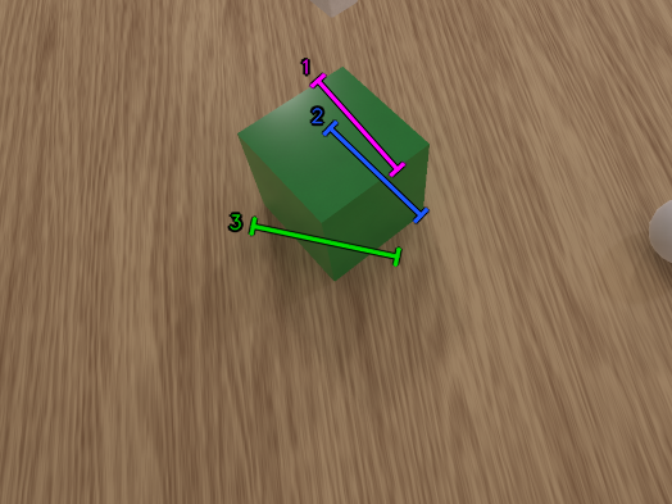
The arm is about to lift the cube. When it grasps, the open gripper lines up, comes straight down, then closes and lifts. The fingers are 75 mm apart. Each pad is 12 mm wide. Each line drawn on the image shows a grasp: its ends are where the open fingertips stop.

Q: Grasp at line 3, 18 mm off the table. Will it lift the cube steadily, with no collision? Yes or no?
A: No
